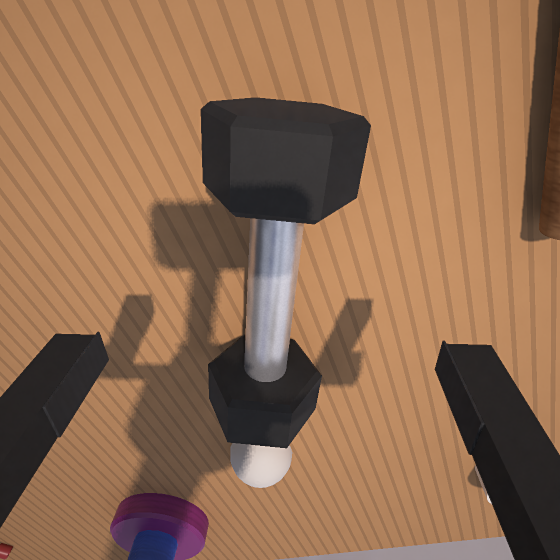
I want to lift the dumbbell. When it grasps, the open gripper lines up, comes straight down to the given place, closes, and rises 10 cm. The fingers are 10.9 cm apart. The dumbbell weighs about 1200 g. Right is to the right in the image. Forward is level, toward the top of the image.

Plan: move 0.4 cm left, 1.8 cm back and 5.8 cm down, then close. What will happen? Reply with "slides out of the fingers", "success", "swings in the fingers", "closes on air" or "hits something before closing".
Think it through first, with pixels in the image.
Open fingertips: (158, 293) and (384, 297)
Their height above the table: 3.5 cm
Way in: clear.
The fingers overlap it by 0.6 cm from their tips.
They meet a corner or a slope.
That's too steep for friction to hold.
Answer: slides out of the fingers

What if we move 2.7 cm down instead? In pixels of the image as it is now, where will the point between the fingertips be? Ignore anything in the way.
(273, 302)

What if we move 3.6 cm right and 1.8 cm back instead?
(371, 393)

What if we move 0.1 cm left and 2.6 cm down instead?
(270, 303)

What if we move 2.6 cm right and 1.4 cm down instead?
(344, 325)

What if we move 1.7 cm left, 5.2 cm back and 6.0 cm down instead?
(246, 345)

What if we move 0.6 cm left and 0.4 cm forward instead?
(247, 340)

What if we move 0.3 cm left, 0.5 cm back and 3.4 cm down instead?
(267, 302)
